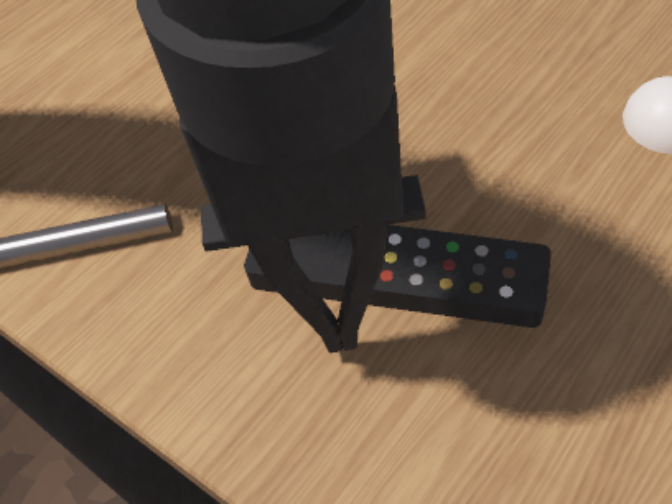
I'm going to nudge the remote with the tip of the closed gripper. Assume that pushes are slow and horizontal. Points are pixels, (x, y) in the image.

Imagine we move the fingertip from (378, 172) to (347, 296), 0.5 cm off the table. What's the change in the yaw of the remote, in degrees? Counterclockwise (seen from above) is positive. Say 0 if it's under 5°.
31
